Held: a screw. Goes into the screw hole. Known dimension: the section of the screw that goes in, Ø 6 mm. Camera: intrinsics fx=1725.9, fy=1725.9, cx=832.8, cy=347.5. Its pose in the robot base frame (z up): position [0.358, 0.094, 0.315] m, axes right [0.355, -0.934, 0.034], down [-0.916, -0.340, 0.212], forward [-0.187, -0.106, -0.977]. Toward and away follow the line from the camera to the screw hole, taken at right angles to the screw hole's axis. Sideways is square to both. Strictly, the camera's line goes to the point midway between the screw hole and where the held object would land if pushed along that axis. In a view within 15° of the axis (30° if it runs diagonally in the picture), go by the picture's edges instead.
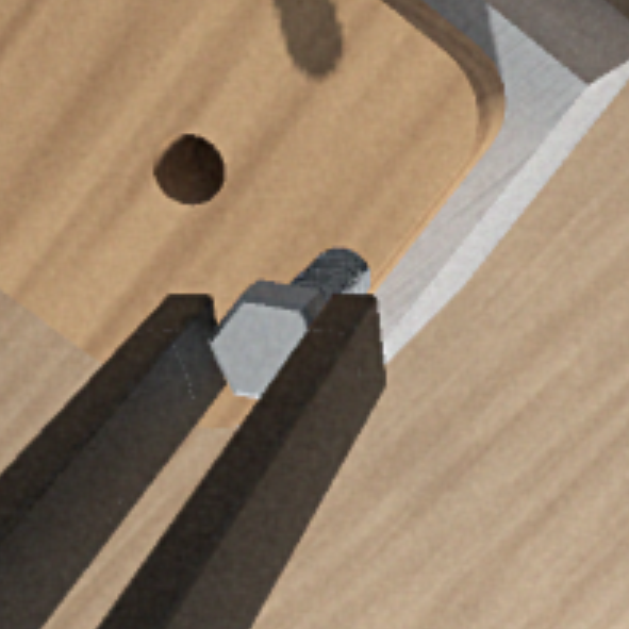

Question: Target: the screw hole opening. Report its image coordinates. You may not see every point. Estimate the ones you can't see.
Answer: [189, 169]
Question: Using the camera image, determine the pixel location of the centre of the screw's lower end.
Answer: [342, 275]
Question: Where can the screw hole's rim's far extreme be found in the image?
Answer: [157, 185]
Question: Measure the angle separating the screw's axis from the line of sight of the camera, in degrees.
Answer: 22
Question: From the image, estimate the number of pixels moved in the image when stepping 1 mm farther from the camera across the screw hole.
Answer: 9.5
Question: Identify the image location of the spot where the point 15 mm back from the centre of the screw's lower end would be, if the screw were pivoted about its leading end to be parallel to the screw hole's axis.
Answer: [301, 303]
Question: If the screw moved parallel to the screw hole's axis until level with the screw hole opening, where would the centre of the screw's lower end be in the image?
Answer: [370, 255]
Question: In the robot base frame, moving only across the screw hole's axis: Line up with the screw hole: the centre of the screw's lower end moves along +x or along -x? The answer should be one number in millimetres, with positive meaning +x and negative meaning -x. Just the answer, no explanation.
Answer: 2
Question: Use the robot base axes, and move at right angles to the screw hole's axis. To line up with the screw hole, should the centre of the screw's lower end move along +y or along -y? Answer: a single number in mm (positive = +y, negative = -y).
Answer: 20
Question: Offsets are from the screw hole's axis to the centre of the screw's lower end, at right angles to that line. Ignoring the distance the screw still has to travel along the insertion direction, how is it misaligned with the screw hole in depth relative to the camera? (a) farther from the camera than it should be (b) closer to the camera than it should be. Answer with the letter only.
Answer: b
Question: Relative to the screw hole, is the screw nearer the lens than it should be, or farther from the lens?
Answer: Nearer
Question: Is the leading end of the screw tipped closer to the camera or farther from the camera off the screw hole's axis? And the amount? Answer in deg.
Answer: 4° closer
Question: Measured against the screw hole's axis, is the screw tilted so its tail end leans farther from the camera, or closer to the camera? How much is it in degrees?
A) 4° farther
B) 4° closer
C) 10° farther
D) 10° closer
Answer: A
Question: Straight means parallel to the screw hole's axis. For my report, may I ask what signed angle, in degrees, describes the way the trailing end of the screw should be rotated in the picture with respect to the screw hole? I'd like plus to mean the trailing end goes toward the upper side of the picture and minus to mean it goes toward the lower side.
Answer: +5°
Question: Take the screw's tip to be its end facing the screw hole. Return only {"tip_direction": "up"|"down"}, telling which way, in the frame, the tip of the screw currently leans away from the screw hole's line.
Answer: {"tip_direction": "up"}
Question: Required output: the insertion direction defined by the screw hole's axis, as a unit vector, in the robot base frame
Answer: [0.00, 0.00, -1.00]
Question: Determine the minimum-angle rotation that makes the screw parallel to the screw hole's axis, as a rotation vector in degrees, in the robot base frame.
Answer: [0, 7, 0]
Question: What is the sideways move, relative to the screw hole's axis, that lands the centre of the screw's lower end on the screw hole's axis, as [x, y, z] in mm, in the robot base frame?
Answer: [2.1, 20.1, 0.0]
